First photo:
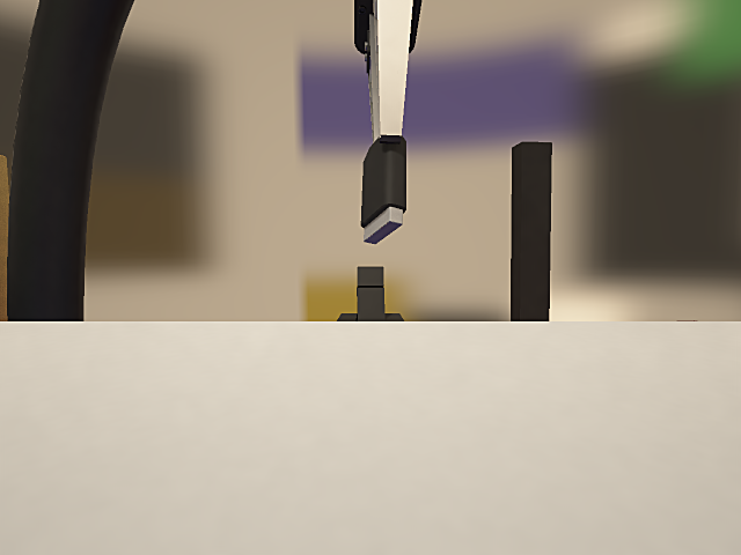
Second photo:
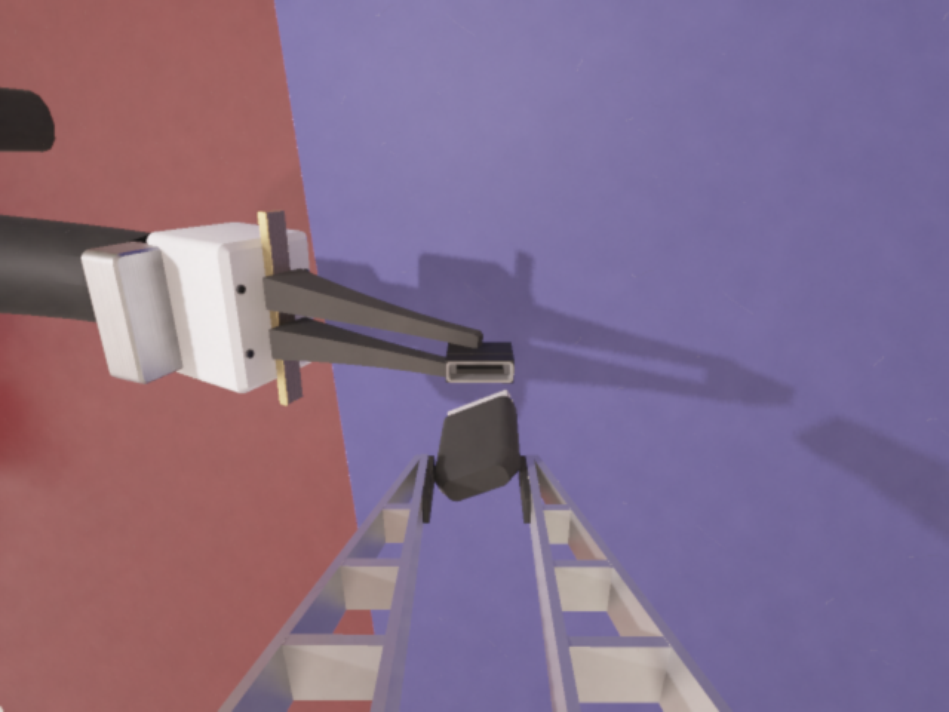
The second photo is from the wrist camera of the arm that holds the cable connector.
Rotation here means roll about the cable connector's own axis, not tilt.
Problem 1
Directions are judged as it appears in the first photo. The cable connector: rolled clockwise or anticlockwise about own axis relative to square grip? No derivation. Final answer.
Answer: Clockwise

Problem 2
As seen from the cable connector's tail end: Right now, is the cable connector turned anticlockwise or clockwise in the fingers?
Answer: Anticlockwise

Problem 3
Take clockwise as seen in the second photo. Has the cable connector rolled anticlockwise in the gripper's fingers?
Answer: Yes

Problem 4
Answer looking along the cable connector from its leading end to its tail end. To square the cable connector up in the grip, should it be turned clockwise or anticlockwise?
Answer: Anticlockwise
